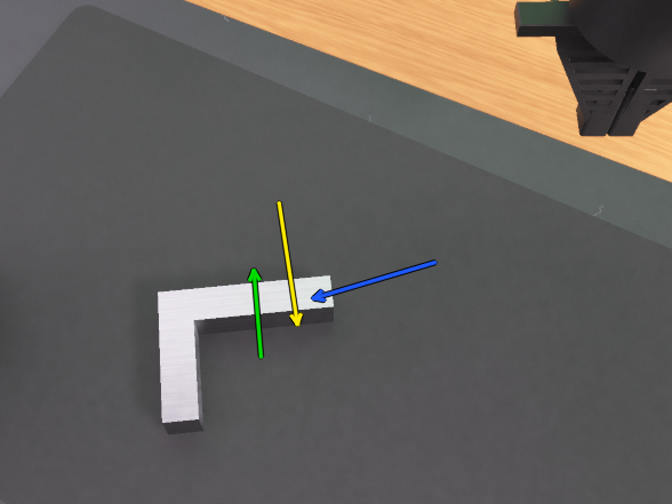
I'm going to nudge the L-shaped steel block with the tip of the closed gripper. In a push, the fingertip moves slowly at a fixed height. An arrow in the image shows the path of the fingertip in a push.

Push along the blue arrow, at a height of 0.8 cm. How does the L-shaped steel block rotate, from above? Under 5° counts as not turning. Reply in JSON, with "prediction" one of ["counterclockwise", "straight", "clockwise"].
{"prediction": "straight"}
